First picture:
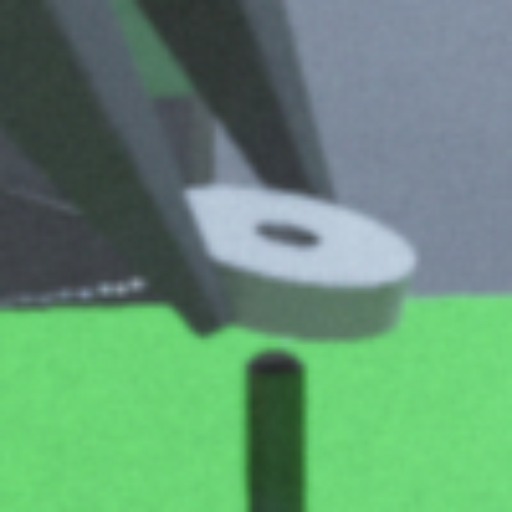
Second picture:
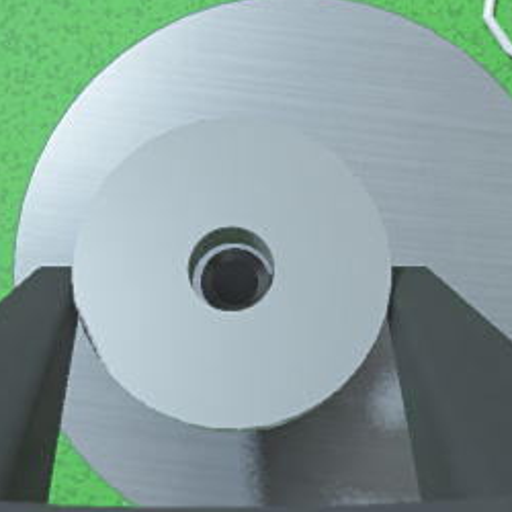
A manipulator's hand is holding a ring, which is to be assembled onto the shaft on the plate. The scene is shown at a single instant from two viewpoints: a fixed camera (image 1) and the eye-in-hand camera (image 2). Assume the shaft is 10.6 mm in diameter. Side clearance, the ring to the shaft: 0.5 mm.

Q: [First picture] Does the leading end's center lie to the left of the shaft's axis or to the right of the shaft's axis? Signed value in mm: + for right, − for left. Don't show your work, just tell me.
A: 0.2
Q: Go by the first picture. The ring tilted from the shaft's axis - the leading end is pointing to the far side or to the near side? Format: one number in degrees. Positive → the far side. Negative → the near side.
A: 3
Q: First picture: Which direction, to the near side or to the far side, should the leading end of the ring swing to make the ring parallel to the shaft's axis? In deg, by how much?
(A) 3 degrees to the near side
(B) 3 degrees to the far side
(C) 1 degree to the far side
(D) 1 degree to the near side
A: A
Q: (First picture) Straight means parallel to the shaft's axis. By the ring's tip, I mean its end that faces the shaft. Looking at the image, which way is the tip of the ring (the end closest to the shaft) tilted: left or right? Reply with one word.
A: left
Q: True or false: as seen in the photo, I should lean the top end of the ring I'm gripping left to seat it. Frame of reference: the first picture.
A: True
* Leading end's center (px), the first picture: (275,292)
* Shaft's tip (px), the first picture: (274,354)
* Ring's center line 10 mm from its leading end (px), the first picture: (287,236)
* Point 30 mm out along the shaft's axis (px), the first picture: (273,179)
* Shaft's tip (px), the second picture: (235,282)
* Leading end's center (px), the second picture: (233,283)
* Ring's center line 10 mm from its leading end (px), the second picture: (231,269)
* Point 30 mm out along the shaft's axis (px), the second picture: (235,286)
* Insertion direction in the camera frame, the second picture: [-0.06, 0.18, 0.98]
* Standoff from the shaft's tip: 10.8 mm
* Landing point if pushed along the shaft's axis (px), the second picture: (233,281)
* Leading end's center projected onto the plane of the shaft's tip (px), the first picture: (275,354)
